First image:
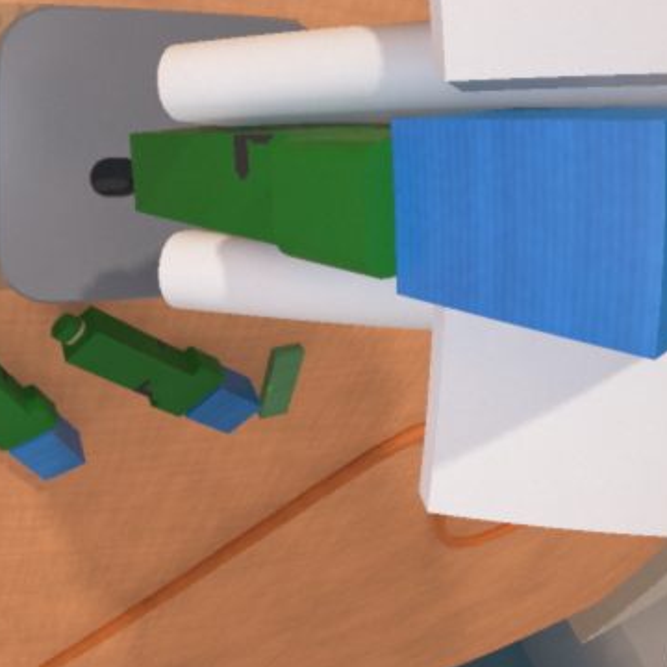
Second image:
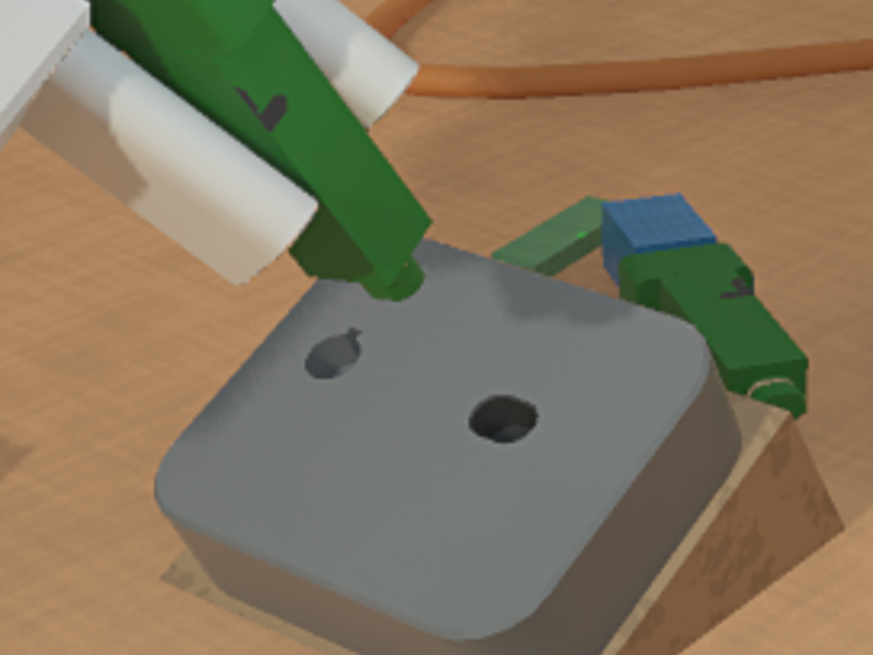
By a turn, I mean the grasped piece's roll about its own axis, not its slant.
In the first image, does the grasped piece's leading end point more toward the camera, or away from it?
away
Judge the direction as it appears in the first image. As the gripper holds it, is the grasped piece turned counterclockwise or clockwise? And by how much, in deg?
counterclockwise, 6 degrees
